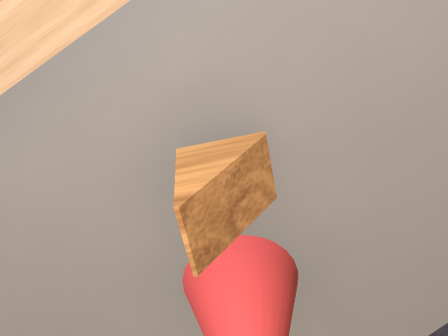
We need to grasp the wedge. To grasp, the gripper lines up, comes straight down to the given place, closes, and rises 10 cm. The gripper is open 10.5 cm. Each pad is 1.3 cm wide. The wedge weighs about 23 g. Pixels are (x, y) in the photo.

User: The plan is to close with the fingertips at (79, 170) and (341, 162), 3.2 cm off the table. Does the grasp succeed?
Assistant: No
